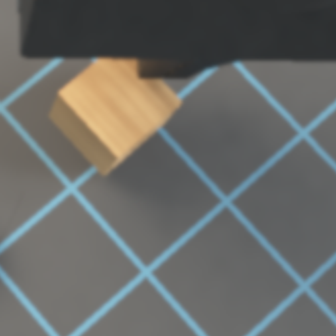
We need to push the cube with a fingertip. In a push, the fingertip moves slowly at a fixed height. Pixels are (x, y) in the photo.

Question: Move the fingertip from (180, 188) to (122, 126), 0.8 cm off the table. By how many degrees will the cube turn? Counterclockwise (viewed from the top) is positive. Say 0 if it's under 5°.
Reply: 0
